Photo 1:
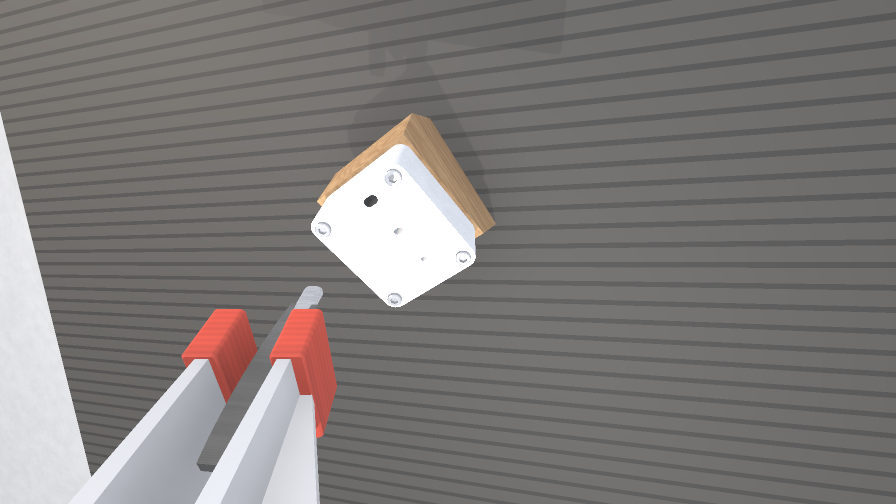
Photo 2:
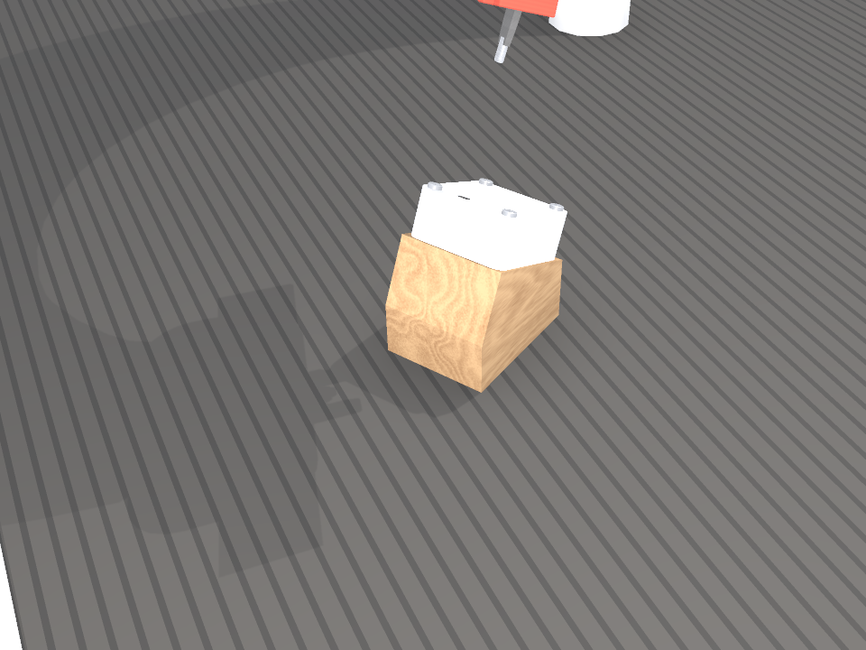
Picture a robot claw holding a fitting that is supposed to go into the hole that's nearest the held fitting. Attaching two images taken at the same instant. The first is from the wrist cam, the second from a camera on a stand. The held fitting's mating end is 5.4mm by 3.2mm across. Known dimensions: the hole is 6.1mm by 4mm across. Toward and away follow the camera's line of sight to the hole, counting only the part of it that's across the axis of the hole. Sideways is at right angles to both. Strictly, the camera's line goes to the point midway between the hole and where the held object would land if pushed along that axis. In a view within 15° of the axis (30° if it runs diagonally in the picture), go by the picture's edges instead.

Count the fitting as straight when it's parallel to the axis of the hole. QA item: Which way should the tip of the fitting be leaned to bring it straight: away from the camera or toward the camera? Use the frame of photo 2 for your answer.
The tip should be leaned 2° toward the camera.
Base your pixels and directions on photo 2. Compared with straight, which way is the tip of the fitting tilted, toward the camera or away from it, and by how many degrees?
Away from the camera, 2°
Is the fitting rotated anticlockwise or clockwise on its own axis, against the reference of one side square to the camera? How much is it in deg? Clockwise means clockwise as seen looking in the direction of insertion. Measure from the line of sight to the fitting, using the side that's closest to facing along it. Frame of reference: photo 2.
Can't tell exactly from this view: somewhere between 3 degrees clockwise and 34 degrees anticlockwise. I'd look again from closer, or from another side.
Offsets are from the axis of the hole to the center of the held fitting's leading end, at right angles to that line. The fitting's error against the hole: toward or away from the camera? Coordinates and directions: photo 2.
Toward
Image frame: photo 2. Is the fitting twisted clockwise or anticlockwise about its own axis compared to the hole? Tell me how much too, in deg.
37 degrees clockwise
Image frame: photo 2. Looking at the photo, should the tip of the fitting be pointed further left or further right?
It should be pointed further right.
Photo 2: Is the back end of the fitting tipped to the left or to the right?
right
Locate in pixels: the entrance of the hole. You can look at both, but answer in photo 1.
(370, 201)
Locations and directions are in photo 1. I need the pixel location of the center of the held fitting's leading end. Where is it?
(314, 289)
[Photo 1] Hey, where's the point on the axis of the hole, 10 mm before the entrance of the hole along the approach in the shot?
(365, 212)
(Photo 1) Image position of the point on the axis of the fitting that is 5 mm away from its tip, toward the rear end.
(308, 301)
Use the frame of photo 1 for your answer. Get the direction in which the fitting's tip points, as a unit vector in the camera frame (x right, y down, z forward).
[0.09, -0.56, 0.82]
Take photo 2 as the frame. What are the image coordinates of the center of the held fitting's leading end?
(498, 61)
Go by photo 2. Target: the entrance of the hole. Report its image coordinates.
(463, 197)
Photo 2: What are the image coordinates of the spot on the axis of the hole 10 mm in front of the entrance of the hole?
(469, 176)
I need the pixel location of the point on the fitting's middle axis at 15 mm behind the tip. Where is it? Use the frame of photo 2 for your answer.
(508, 27)
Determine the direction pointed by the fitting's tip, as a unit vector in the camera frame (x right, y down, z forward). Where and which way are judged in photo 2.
[-0.27, 0.90, 0.34]
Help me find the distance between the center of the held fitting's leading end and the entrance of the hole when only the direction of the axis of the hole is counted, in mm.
61.5
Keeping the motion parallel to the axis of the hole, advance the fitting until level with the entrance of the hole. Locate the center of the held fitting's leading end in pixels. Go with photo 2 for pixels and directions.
(464, 199)
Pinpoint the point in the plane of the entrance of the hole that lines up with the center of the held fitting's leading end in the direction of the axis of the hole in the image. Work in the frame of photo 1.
(360, 197)
